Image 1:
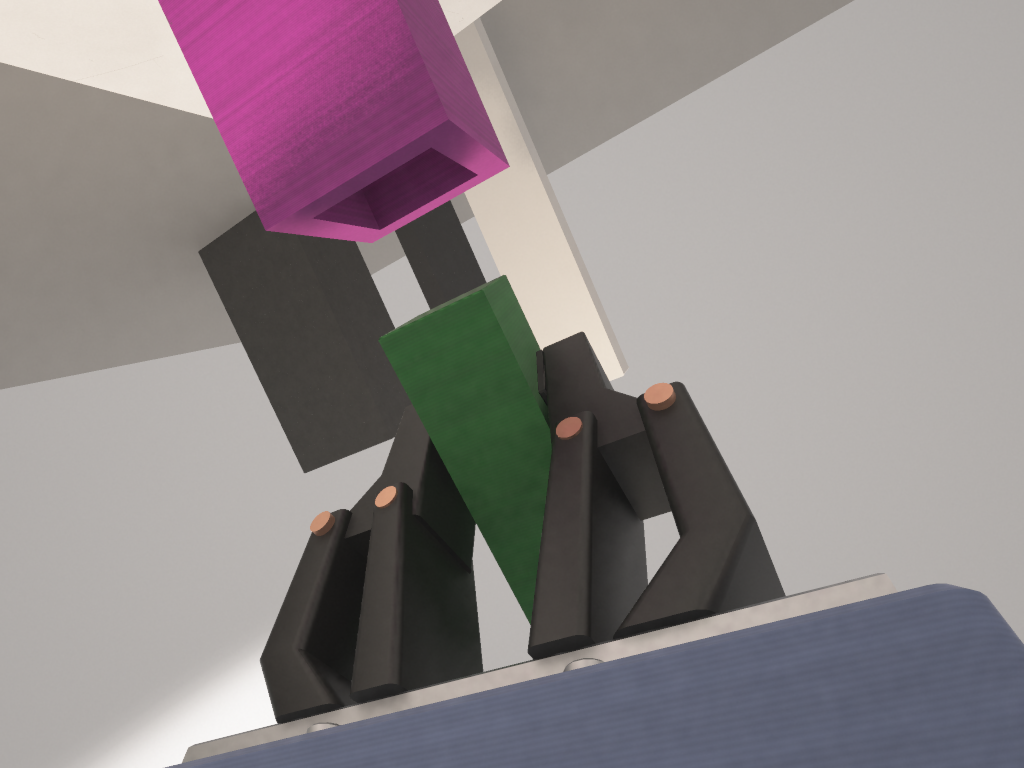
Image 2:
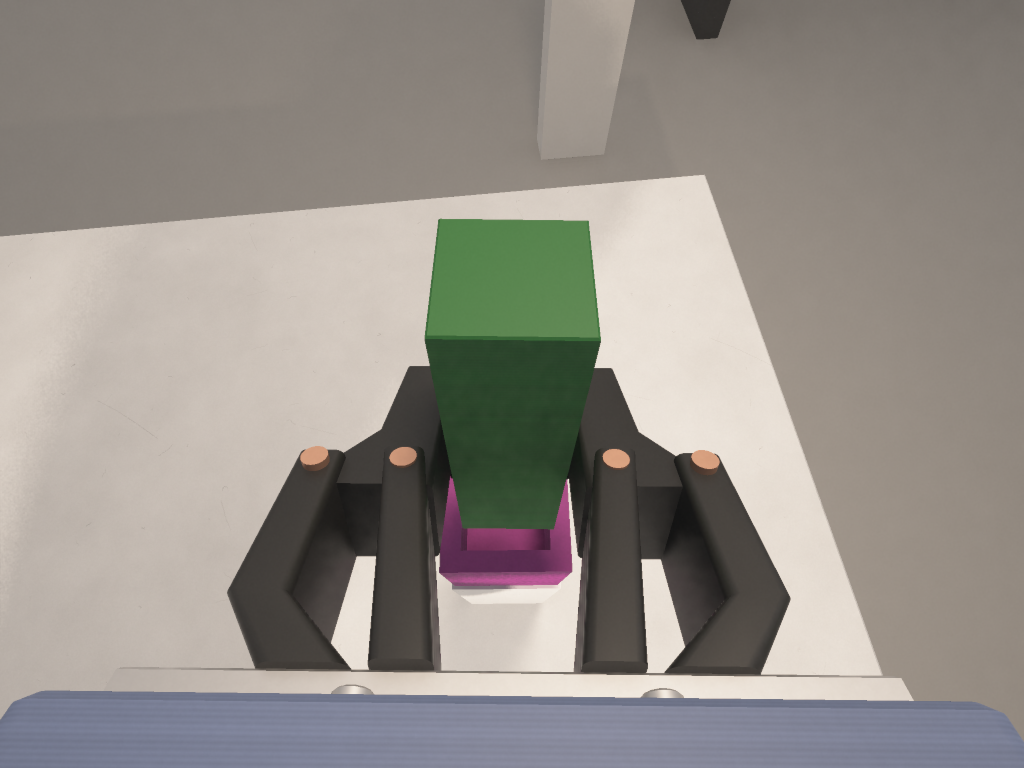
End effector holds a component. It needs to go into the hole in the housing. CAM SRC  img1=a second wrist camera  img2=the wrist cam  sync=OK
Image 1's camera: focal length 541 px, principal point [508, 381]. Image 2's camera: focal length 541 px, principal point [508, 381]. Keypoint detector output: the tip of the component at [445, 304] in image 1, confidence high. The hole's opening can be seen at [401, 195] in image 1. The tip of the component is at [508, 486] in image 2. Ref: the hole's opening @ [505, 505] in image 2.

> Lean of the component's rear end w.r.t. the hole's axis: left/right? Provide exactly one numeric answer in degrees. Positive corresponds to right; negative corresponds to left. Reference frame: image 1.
2
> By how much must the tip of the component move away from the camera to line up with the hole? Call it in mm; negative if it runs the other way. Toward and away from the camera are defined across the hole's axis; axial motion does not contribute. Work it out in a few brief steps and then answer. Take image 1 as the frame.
Tip at [445, 304], hole at [401, 195]
Gap along the axis ≈ 23.2 mm
Pushed straight in, it lands at [397, 197]
Its miss has a component of 0.7 px away from the camera
Scale that way ≈ 1.62 px/mm
Offset = 0.7 / 1.62 = 0.4 mm
So: -0.4
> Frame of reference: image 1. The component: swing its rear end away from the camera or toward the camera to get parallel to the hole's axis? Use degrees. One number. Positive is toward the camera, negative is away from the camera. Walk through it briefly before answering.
Tip at [445, 304]
30 mm back along its center line: [508, 431]
If it were straight, that would be at [505, 437]
The difference has a component of 3.0 px away from the camera
At about 0.75 px/mm, that's 3.0 / 0.75 = 4.0 mm
Its rear end leans asin(4.0 / 30) = 8° that way, so its tip points toward the camera
So: 8
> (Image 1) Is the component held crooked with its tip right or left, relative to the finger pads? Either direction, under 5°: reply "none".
none
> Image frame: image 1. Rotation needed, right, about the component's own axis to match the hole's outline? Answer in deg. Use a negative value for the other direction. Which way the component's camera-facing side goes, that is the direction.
-1
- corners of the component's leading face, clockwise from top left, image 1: [377, 338], [417, 315], [505, 273], [482, 288]
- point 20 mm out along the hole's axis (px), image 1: [443, 287]
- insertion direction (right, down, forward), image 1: [-0.40, -0.91, -0.07]
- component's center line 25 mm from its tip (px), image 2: [509, 443]
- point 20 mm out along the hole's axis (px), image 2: [505, 489]
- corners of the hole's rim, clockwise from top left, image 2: [462, 463], [547, 462], [550, 549], [460, 550]
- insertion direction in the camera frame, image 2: [0.00, 0.42, 0.91]
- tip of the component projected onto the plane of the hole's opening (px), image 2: [508, 504]
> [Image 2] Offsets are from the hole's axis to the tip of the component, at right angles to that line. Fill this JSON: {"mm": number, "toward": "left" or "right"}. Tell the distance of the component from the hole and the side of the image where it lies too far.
{"mm": 1.0, "toward": "right"}
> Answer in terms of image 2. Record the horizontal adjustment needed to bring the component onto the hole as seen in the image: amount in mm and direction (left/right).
1.0 mm left
